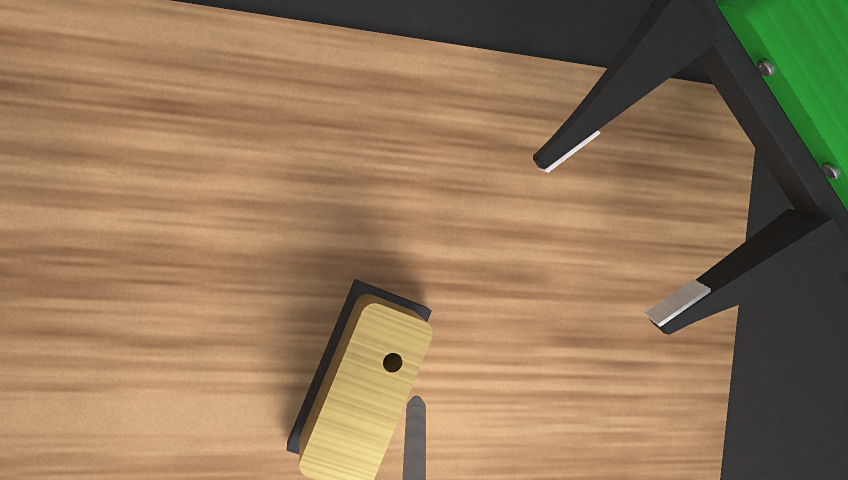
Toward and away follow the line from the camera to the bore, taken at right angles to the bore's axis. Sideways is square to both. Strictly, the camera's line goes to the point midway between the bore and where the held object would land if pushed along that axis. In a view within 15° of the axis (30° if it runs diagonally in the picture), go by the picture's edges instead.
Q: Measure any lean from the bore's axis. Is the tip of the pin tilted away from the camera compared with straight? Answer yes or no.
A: no
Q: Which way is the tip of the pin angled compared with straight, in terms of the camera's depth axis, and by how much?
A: Toward the camera, 7.7°
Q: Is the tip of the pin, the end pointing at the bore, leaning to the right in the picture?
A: Yes
